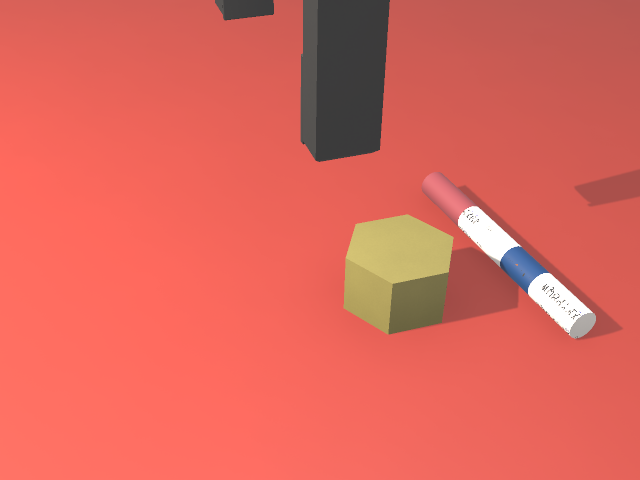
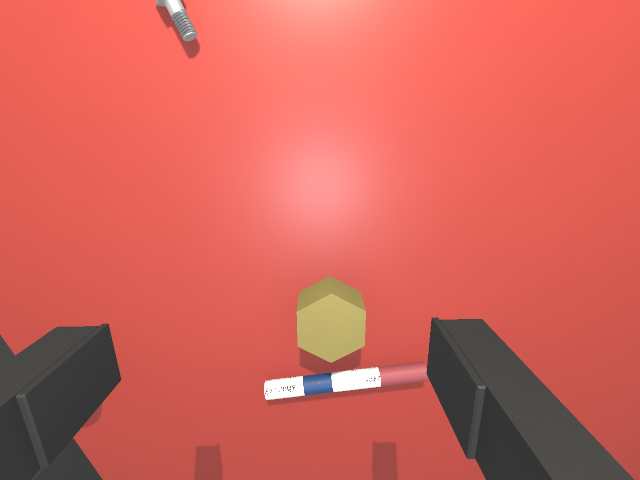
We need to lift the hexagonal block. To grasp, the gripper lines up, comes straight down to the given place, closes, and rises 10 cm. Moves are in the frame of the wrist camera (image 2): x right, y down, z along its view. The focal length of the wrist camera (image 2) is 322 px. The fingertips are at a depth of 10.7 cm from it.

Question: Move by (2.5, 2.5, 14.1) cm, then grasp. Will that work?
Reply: Yes
